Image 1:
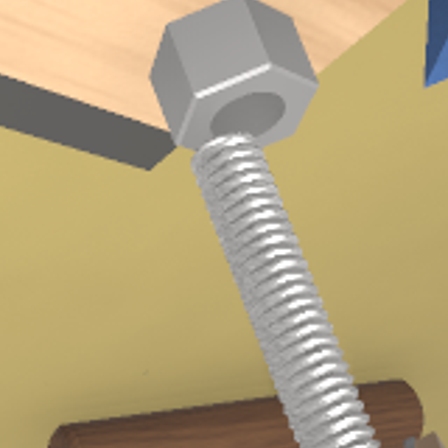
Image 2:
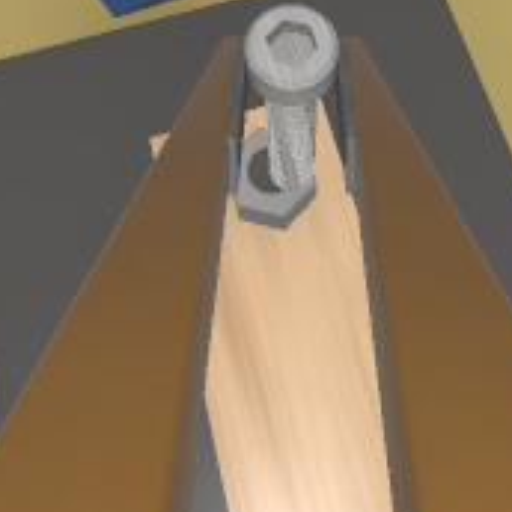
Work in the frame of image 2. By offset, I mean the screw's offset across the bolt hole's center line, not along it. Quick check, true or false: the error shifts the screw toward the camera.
True
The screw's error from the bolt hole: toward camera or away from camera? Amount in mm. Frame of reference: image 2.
Toward camera, 1 mm.
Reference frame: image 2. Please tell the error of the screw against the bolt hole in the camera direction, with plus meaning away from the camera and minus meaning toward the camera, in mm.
-1 mm
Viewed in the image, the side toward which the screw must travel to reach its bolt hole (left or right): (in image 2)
Left
